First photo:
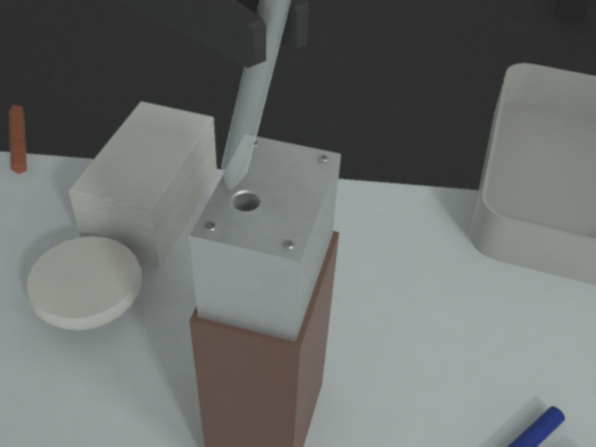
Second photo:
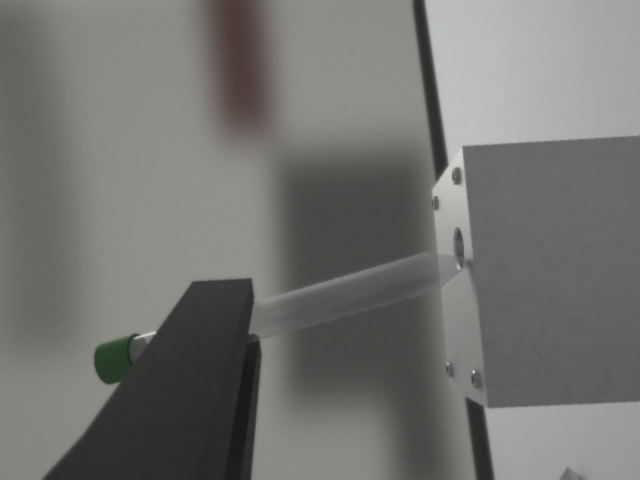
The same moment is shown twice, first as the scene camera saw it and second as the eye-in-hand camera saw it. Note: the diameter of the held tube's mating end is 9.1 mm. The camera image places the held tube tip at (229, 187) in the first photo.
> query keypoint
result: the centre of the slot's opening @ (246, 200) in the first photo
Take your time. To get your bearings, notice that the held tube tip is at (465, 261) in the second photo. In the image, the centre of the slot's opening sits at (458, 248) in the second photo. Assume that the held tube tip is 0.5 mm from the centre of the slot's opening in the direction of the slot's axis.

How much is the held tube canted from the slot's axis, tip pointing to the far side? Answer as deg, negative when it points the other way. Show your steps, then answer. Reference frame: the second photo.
If it were straight, the held tube would be seen about 76° from end-on
It's seen about 85° from end-on
Its rear end leans 85 - 76 = 9° to the far side, so its tip points to the near side
Answer: -9

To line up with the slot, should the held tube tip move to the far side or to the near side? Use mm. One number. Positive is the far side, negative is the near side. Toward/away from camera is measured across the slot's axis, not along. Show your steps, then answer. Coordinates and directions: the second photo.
The second photo: tip at (465, 261), slot at (458, 248)
The first photo: tip at (229, 187), slot at (246, 200)
Let g be the gap along the axis, d the offset away from the second photo's camera, and s the offset downward in the second photo
s ≈ 3.1 mm
In the second photo it looks -1.4 mm out along the axis: 0.97 g + 0.23 d = -1.4
In the first photo it looks -5.8 mm across the axis (right is positive): 0.89 d + 0.45 s = -5.8
Solving: g = 0.5 mm, d = -8.1 mm
Answer: 8.1

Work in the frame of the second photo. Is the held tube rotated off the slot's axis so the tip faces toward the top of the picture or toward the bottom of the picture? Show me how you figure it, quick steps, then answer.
Tip at (465, 261)
50 mm back along its center line: (264, 318)
If it were straight, that would be at (250, 272)
The difference has a component of 48.2 px toward the bottom of the picture
At about 4.19 px/mm, that's 48.2 / 4.19 = 11.5 mm
Its rear end leans asin(11.5 / 50) = 13° that way, so its tip points toward the top of the picture
Answer: Up

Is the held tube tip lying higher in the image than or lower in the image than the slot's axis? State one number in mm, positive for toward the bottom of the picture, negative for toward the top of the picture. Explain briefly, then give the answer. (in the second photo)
Tip at (465, 261), slot at (458, 248)
Gap along the axis ≈ 0.5 mm
Pushed straight in, it lands at (467, 261)
Its miss has a component of 13.2 px toward the bottom of the picture
Scale that way ≈ 4.19 px/mm
Offset = 13.2 / 4.19 = 3.2 mm
Answer: 3.2
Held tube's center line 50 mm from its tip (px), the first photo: (260, 59)
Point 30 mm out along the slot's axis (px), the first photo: (244, 132)
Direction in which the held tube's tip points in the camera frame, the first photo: [-0.25, 0.79, 0.56]
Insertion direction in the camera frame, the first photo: [-0.04, 0.71, 0.71]
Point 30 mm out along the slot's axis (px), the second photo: (336, 255)
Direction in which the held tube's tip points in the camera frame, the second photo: [0.95, -0.29, -0.15]
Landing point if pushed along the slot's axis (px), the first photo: (229, 188)

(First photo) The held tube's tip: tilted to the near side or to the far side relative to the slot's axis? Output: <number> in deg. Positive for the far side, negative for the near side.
-8

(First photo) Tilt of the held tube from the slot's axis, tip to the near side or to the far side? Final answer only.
Near side
